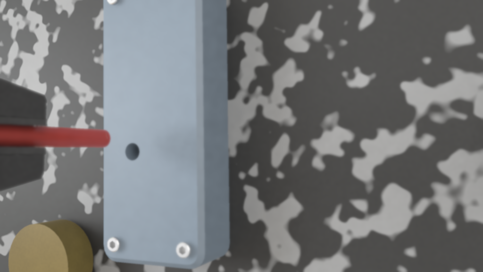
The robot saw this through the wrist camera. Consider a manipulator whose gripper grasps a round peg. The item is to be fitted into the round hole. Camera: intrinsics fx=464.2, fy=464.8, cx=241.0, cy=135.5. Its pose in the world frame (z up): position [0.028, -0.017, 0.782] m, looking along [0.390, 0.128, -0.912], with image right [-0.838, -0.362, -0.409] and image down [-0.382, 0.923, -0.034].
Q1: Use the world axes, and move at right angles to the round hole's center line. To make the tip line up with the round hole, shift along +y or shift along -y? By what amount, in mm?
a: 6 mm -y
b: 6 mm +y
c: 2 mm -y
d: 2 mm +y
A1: d

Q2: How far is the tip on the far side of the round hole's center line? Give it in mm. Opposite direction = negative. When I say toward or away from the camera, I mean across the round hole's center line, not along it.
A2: 2

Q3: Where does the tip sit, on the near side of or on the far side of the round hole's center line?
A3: far side

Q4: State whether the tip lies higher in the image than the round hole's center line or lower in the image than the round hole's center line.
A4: higher

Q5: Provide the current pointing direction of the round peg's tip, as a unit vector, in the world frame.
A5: [0.00, -0.01, -1.00]

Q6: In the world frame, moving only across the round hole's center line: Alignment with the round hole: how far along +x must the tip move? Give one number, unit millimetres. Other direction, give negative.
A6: -3

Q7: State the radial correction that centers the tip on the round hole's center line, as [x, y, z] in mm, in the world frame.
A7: [-3.3, 2.5, 0.0]

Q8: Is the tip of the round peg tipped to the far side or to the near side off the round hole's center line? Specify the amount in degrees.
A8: 0°

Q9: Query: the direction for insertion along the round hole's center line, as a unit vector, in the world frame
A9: [0.00, 0.00, -1.00]
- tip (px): (103, 138)
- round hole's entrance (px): (132, 151)
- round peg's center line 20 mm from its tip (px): (45, 136)
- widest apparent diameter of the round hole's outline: 18 px
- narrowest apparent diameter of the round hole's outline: 14 px
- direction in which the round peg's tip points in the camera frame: [0.41, 0.03, 0.91]
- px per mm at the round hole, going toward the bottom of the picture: 3.4
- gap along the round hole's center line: 10 mm
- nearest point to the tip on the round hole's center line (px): (109, 151)
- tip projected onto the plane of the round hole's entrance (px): (126, 139)
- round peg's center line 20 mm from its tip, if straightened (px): (45, 136)
